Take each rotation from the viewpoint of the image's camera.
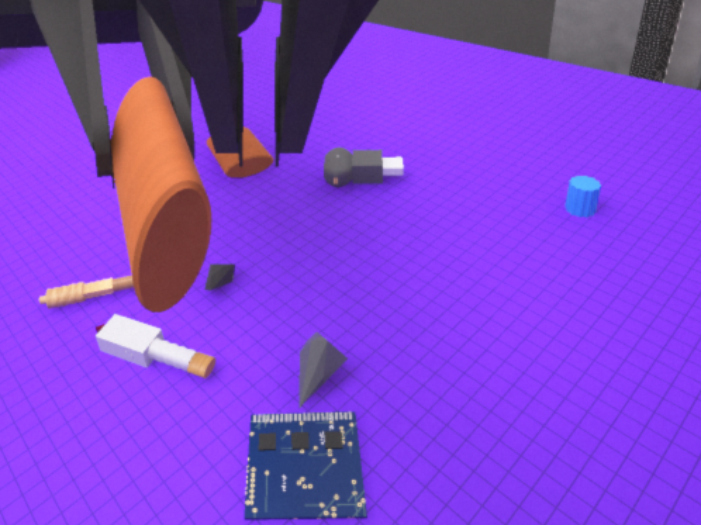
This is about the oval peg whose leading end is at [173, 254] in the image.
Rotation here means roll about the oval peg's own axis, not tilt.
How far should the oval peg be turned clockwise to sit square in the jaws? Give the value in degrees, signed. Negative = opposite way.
-12
